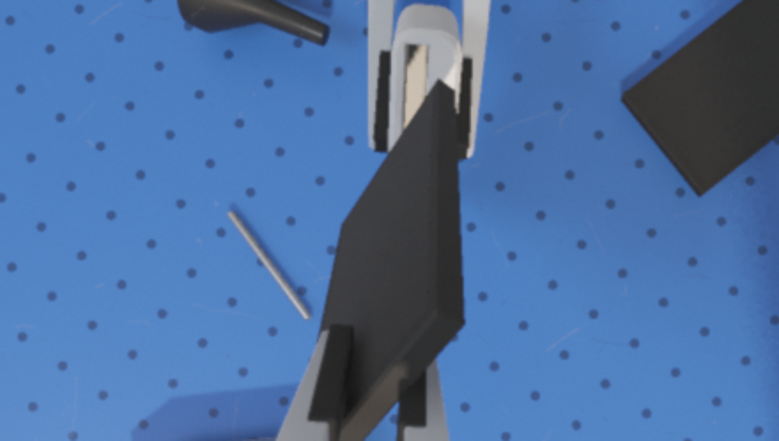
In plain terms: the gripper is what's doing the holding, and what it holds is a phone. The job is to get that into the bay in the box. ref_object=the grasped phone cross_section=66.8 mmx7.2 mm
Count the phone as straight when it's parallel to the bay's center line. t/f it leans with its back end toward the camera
false
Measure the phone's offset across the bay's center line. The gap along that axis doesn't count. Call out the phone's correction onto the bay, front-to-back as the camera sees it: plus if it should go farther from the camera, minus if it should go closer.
-3.4 mm
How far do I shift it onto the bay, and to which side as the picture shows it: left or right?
5.7 mm to the right
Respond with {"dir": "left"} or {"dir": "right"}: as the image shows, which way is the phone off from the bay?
{"dir": "left"}
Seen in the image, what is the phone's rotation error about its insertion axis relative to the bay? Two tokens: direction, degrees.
clockwise 30
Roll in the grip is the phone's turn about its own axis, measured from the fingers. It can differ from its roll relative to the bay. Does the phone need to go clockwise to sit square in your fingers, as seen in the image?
No
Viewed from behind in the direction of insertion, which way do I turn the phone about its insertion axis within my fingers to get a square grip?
Anticlockwise
